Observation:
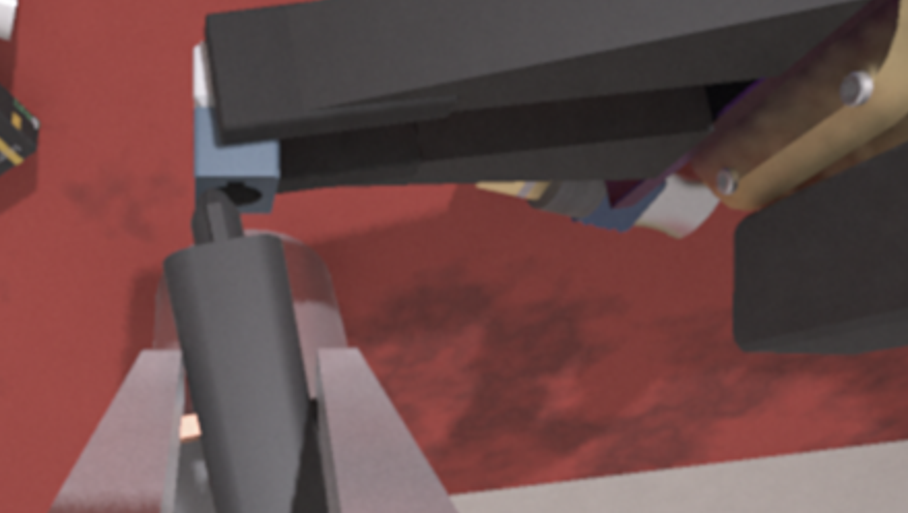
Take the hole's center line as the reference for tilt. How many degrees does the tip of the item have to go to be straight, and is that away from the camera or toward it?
4°, toward the camera
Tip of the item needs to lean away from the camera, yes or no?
No
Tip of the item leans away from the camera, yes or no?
Yes
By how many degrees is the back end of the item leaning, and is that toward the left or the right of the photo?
10°, toward the right.
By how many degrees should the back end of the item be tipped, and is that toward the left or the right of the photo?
10°, toward the left.
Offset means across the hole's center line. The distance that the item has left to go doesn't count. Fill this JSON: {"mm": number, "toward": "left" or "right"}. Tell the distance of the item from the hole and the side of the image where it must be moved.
{"mm": 4.0, "toward": "right"}
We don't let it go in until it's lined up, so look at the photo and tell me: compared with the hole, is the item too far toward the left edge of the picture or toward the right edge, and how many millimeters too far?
Toward the left edge, 4.0 mm
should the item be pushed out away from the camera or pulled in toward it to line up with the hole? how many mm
pushed out away from the camera, 1.6 mm
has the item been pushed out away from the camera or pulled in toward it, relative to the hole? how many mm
pulled in toward the camera, 1.6 mm
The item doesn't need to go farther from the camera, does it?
Yes, it does.
